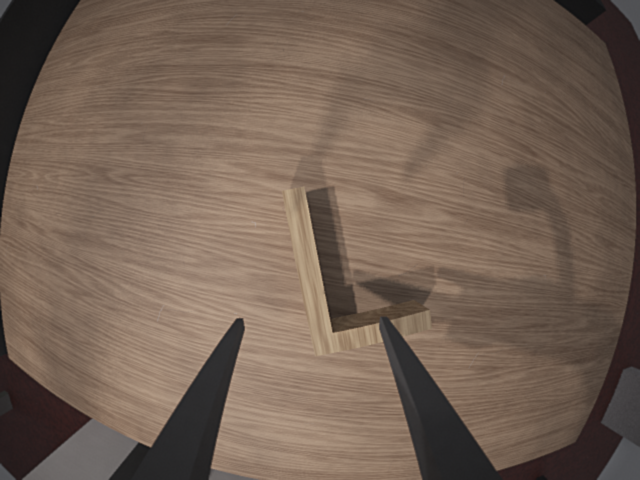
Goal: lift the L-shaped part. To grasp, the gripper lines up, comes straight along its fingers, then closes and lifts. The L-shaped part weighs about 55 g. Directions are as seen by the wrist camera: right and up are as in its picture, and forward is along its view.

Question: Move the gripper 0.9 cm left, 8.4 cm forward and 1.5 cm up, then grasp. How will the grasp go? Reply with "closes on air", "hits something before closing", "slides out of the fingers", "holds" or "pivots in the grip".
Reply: holds

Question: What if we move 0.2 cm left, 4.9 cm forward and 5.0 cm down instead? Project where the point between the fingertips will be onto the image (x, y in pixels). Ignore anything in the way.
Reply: [310, 372]

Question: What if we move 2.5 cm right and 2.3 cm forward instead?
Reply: [359, 310]
